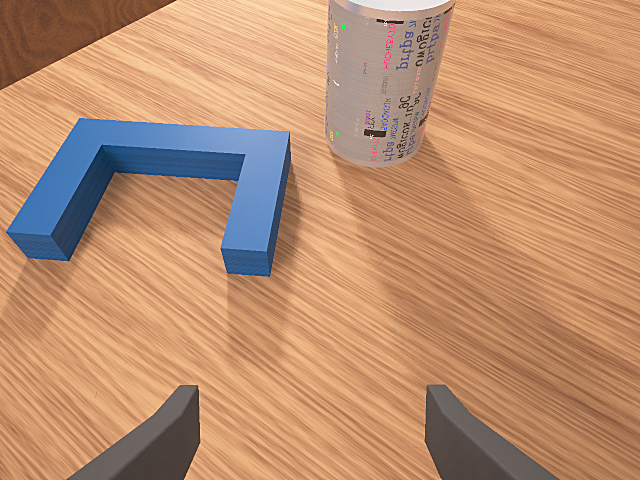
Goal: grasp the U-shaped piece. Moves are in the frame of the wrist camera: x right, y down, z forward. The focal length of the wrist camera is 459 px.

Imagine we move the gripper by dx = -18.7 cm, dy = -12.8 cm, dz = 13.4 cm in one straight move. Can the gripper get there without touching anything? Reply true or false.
true

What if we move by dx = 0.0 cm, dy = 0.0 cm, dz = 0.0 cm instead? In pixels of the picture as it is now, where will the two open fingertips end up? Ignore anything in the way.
(199, 415) and (425, 414)

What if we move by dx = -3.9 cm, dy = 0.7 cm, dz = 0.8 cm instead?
(93, 425) and (308, 424)

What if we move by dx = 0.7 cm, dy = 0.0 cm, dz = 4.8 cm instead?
(245, 372) and (416, 371)

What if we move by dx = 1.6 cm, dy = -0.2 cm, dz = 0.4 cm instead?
(250, 405) and (470, 404)

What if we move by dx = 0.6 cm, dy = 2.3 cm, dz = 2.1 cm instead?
(229, 455) and (428, 454)

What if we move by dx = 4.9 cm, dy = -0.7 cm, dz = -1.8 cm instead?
(354, 414) and (609, 413)

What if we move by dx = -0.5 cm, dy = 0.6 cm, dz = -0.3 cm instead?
(181, 436) and (412, 435)

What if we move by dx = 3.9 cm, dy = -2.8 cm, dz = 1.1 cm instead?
(319, 323) and (529, 322)
